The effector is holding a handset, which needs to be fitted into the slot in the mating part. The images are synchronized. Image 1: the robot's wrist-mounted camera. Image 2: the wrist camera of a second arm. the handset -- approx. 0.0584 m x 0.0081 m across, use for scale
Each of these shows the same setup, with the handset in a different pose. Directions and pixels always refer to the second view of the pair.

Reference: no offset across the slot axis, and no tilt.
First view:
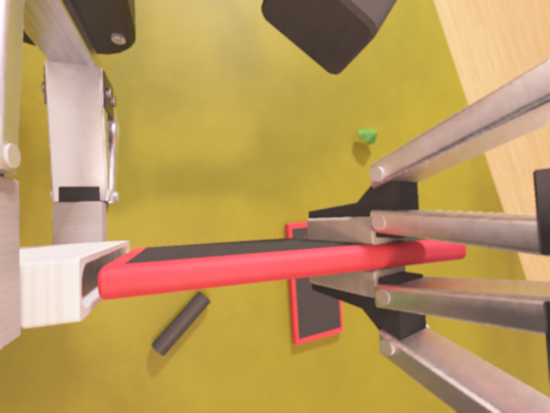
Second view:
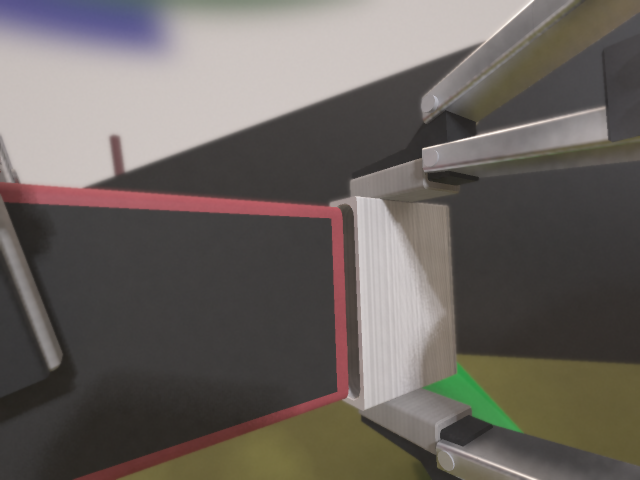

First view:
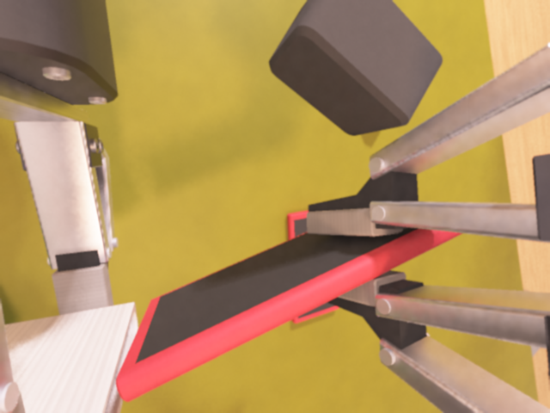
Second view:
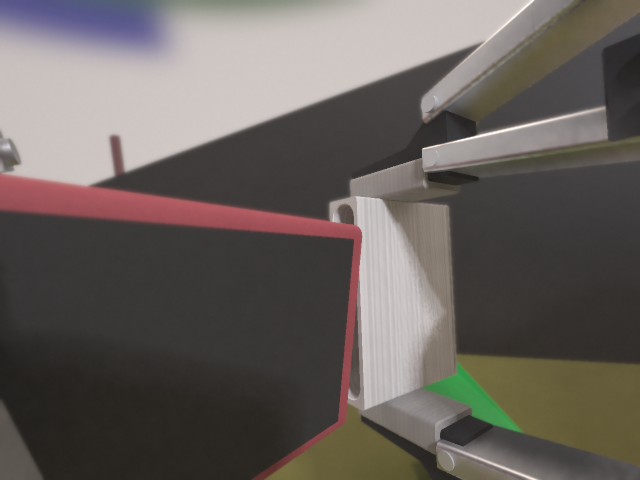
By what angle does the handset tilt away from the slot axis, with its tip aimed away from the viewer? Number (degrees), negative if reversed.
17

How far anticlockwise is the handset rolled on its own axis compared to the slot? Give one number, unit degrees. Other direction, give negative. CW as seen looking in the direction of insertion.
-7

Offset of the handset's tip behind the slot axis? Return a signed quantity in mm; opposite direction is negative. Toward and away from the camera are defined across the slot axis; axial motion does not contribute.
-3.8
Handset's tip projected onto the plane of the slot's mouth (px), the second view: (357, 321)

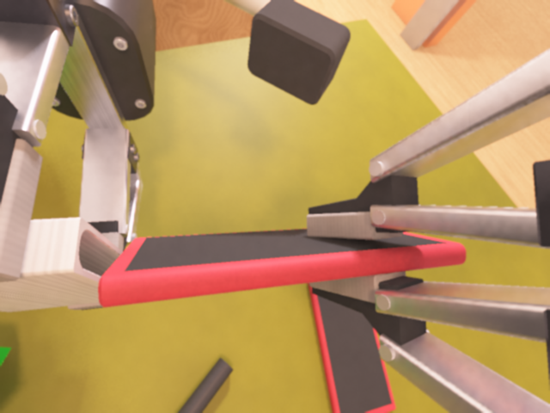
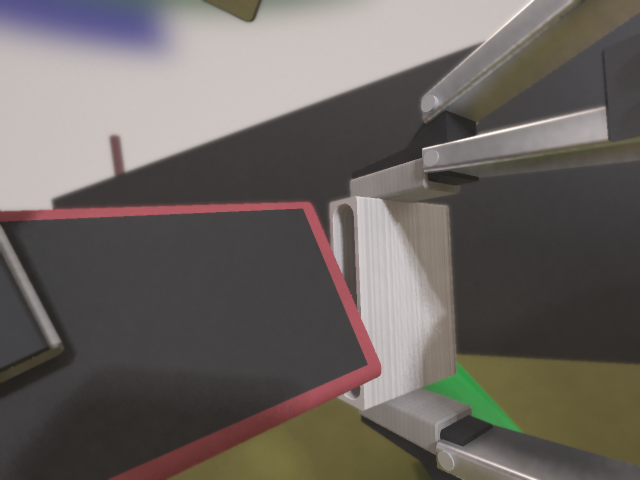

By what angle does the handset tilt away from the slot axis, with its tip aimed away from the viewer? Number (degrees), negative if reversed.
0

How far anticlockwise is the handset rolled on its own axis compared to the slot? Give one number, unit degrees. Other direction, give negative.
27
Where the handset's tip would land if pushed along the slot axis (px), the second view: (345, 281)

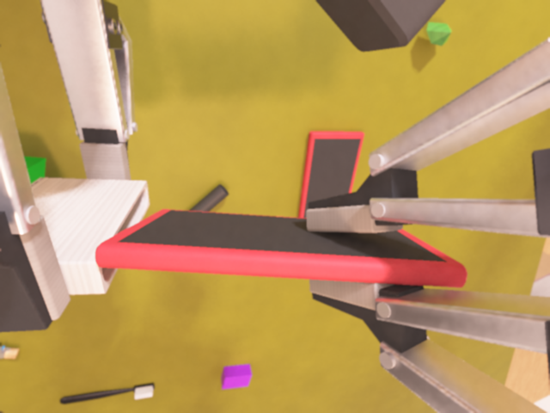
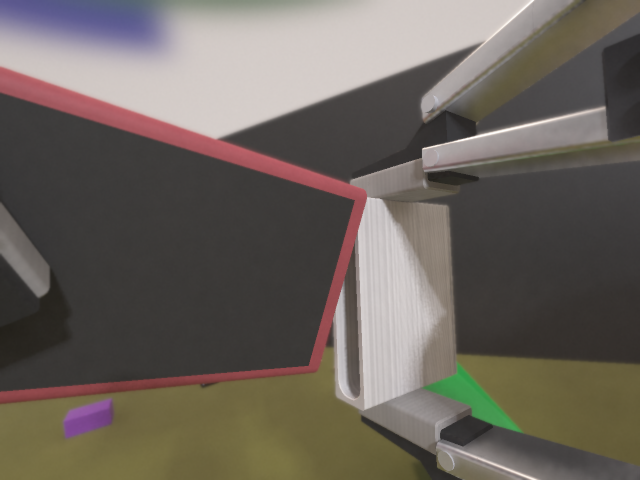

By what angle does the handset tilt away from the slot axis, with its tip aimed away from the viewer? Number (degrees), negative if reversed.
3

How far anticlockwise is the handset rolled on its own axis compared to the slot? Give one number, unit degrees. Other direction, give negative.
-17

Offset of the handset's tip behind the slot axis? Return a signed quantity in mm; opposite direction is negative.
-2.0
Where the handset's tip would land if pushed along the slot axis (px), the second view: (347, 280)
